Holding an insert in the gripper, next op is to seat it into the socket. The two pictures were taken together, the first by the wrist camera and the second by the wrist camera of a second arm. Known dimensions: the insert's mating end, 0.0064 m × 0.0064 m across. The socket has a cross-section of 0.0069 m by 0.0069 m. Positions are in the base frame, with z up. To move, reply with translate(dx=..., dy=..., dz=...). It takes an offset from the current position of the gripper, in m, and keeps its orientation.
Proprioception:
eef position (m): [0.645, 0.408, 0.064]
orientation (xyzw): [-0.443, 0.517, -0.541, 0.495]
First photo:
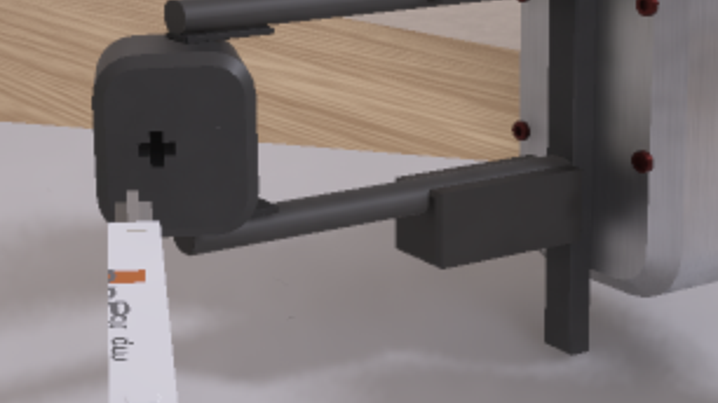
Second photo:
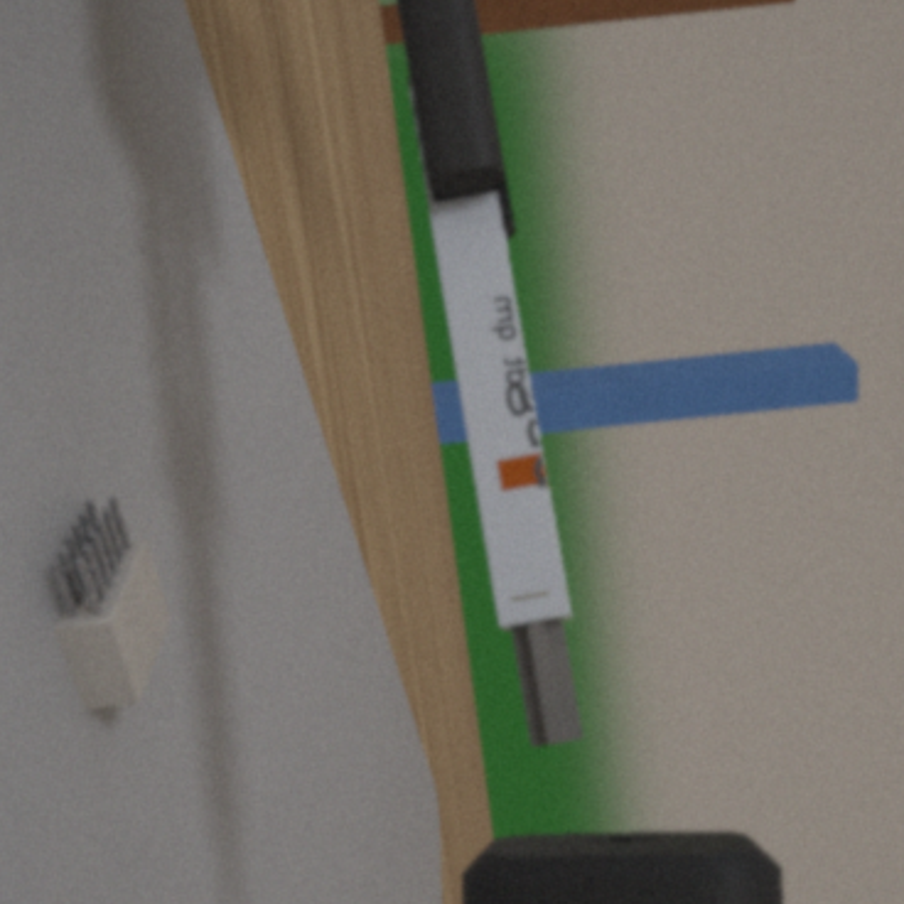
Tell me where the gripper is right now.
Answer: [0.645, 0.408, 0.064]
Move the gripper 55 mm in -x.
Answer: translate(dx=-0.055, dy=0.000, dz=0.000)
